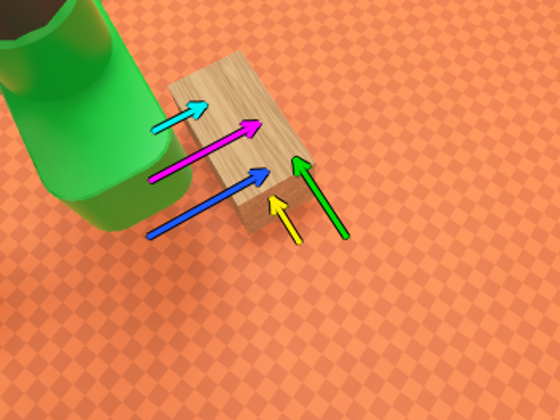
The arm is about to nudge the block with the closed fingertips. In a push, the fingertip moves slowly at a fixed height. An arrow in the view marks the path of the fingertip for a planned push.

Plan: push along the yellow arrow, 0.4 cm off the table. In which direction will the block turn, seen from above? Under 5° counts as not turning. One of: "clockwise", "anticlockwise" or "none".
none
